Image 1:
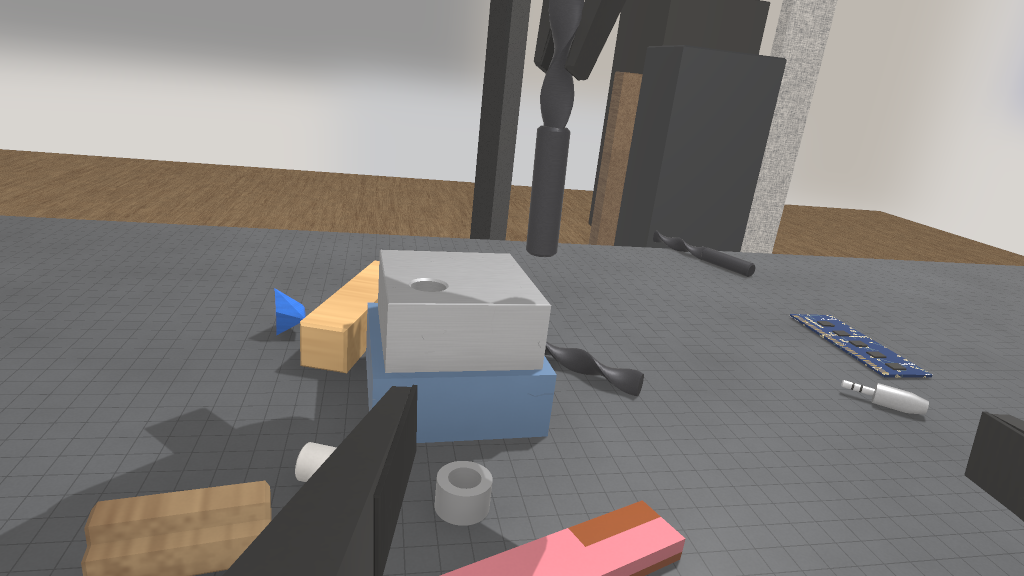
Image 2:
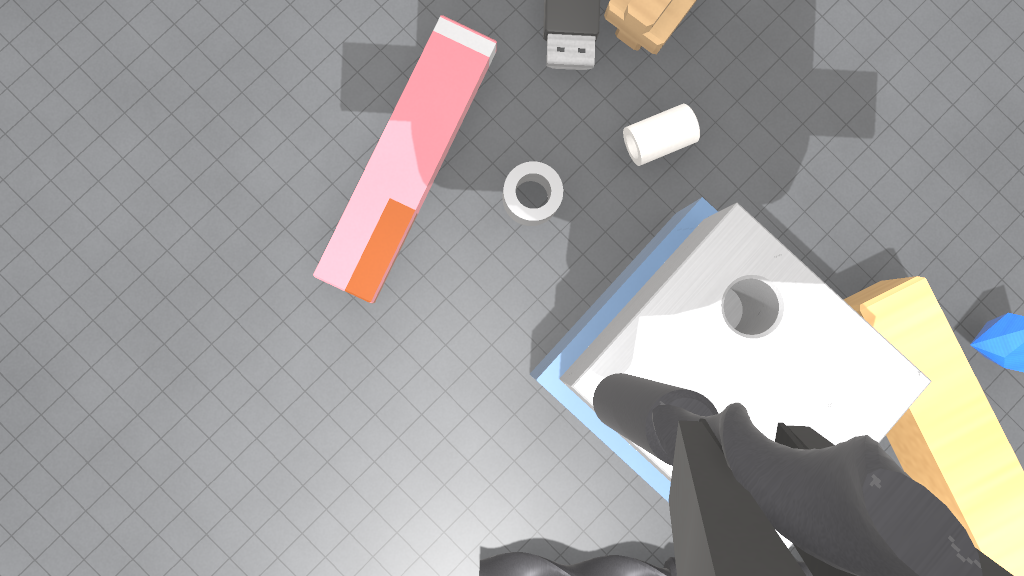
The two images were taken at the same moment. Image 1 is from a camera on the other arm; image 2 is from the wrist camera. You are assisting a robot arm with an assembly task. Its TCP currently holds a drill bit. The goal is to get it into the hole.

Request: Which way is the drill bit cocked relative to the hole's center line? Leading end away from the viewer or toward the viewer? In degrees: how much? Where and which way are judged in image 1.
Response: Toward, 1°

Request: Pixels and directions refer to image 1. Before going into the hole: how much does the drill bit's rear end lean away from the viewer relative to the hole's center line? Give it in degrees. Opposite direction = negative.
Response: +1

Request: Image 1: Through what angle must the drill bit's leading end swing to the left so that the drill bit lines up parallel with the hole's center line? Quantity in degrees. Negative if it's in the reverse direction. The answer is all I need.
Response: +1

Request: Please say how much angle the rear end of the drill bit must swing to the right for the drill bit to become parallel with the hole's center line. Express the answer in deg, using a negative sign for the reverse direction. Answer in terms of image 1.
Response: +1

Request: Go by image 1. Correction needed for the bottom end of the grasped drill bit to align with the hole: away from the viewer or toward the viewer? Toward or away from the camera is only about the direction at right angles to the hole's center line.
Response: Away

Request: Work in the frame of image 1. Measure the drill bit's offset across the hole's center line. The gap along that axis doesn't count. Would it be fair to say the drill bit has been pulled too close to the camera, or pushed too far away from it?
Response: pulled

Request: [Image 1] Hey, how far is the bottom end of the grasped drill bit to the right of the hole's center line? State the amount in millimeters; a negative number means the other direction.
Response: +39

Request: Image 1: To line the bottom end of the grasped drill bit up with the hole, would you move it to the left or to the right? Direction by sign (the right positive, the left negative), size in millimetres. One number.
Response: -39

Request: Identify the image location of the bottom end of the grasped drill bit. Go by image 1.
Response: (541, 253)

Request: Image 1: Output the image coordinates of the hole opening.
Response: (428, 284)

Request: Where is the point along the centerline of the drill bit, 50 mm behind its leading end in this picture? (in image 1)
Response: (556, 107)

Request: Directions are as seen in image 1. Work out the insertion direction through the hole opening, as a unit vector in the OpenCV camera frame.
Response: [-0.11, 0.94, 0.34]

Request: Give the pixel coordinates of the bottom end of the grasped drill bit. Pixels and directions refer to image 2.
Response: (619, 400)

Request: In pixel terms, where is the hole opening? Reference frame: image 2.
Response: (752, 306)

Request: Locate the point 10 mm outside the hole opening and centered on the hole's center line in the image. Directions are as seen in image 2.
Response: (769, 304)

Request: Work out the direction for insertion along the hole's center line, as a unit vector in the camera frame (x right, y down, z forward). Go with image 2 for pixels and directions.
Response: [-0.04, 0.06, 1.00]

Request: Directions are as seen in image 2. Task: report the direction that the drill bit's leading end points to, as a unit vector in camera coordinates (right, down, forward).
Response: [-0.07, 0.06, 1.00]

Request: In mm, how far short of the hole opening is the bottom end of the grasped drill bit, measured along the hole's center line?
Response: 17 mm

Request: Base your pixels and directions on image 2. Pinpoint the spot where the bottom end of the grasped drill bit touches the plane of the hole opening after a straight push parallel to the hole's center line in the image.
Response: (605, 393)

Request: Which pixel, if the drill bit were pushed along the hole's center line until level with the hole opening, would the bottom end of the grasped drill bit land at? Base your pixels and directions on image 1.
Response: (535, 297)

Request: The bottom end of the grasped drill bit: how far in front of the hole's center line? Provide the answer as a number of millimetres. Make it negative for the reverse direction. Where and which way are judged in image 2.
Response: +32
